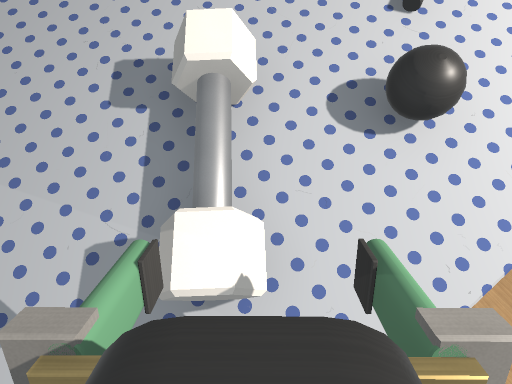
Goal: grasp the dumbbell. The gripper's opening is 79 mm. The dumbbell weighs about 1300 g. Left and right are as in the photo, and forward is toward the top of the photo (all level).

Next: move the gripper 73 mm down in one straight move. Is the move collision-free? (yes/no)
no

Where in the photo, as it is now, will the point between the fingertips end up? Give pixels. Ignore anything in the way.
(259, 281)

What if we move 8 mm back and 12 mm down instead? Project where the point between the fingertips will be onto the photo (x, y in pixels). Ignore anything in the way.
(258, 286)

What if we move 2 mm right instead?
(262, 263)

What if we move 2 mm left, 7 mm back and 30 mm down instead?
(254, 286)

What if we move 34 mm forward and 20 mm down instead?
(258, 200)
